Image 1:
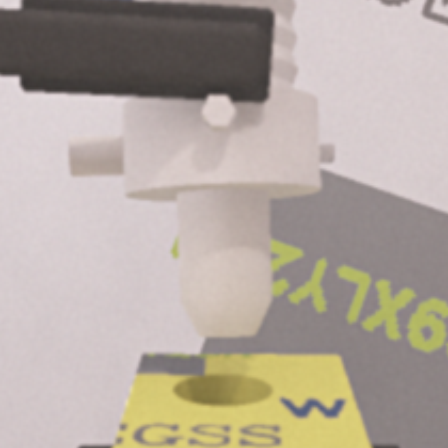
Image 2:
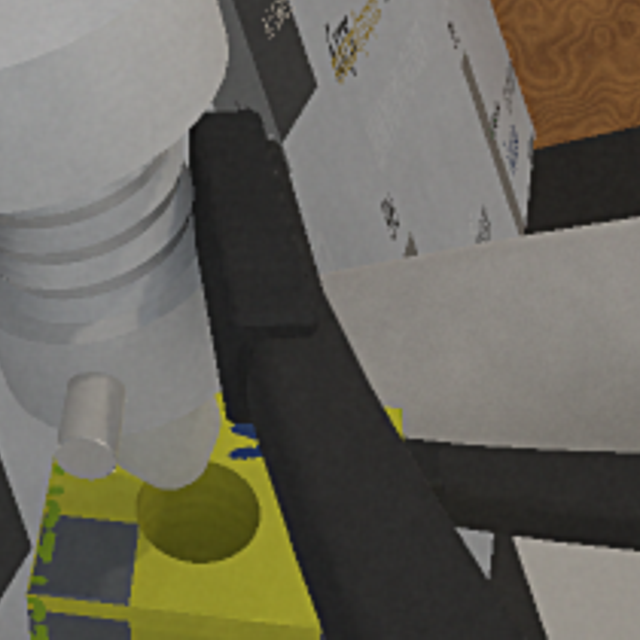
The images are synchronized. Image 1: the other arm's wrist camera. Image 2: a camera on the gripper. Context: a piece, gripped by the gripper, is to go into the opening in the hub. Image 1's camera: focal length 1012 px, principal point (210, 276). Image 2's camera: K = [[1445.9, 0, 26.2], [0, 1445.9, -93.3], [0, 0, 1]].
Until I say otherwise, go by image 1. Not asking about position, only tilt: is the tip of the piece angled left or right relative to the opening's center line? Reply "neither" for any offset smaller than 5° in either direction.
neither
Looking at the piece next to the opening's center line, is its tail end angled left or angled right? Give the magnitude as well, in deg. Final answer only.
2.3° left
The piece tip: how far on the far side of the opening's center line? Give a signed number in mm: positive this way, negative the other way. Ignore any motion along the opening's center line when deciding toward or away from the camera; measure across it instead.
2.0
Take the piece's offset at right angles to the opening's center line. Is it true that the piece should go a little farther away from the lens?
No
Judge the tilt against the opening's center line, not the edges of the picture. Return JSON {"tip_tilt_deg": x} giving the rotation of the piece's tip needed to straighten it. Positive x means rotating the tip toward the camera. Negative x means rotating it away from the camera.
{"tip_tilt_deg": -13.1}
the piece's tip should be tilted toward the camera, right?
no
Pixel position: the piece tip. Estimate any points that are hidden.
(227, 335)
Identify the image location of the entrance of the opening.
(223, 389)
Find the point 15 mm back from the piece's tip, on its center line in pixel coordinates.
(222, 194)
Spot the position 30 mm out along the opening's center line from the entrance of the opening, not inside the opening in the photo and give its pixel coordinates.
(225, 101)
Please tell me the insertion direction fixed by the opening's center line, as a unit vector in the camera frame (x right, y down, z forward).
[0.00, 0.98, 0.21]
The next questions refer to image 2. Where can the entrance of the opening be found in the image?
(197, 509)
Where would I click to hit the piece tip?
(173, 459)
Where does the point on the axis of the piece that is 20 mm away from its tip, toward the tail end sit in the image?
(112, 285)
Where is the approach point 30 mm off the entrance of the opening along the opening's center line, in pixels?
(196, 235)
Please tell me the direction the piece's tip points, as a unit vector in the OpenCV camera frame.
[0.29, 0.85, 0.44]
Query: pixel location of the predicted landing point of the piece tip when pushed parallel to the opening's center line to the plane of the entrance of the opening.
(174, 503)
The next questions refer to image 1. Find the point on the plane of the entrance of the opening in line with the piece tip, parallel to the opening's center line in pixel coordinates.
(226, 383)
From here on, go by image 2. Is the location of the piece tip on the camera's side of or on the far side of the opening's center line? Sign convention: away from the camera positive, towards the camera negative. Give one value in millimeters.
0.6
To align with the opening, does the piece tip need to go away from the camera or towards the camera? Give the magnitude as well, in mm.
0.6 mm towards
